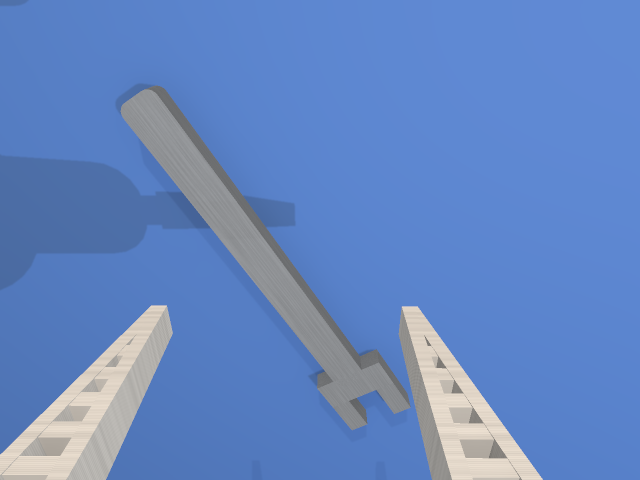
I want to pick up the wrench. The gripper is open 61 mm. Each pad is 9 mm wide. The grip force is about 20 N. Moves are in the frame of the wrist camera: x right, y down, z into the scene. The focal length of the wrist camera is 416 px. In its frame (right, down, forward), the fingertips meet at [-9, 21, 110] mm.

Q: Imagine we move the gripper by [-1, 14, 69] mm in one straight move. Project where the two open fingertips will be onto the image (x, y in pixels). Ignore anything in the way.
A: [224, 322] and [366, 322]

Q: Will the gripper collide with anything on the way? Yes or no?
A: No
